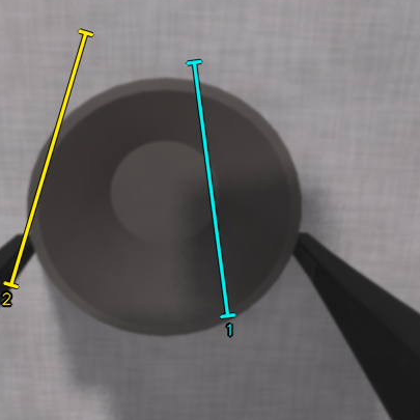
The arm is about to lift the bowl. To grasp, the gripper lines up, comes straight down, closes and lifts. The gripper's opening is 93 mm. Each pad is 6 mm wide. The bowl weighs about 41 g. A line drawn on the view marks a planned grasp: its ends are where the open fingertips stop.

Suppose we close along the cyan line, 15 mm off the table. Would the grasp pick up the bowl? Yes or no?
Yes
